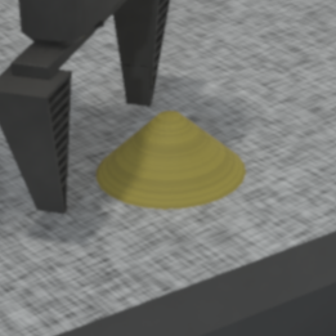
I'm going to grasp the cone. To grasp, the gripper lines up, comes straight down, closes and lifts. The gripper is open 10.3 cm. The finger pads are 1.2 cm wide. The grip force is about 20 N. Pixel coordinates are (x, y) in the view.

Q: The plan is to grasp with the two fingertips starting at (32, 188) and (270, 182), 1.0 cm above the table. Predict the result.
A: The fingers miss it, and close on air.
